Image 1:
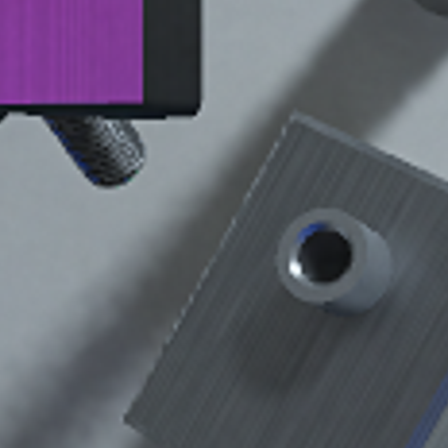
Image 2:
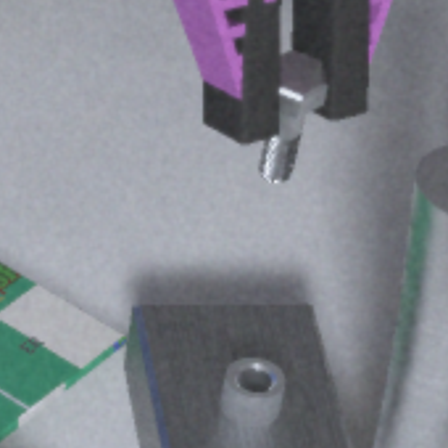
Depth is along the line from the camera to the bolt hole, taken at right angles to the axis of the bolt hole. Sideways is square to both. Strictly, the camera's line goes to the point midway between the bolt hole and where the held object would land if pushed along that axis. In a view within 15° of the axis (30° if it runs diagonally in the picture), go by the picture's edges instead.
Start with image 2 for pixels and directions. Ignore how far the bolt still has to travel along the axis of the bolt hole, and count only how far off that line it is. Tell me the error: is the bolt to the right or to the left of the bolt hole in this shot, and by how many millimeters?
To the left, 4.5 millimeters

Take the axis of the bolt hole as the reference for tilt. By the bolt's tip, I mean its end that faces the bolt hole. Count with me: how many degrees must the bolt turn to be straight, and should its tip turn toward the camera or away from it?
15.8 degrees, toward the camera.

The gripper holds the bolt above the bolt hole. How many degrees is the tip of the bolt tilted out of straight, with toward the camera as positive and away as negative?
-15.8°

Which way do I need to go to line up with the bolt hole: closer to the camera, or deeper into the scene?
Closer to the camera.

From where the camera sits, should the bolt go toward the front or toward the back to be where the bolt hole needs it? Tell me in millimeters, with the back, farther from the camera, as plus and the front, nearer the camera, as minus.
-1.4 mm

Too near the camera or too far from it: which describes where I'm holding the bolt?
Too far from it.
